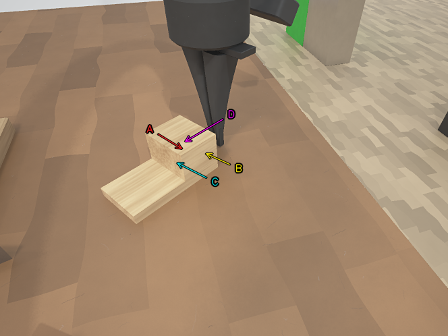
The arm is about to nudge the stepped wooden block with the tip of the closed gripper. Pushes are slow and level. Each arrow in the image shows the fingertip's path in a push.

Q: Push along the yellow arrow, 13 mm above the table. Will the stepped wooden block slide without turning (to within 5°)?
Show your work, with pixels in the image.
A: The push goes from (229, 164) to (206, 153).
In the image, it goes mostly left.
The center of mass is at (173, 159). Projected to the push's height, it's at (174, 163).
The push's line passes above the center of mass.
Pushing left, above the center of mass, turns it counterclockwise.
Answer: No
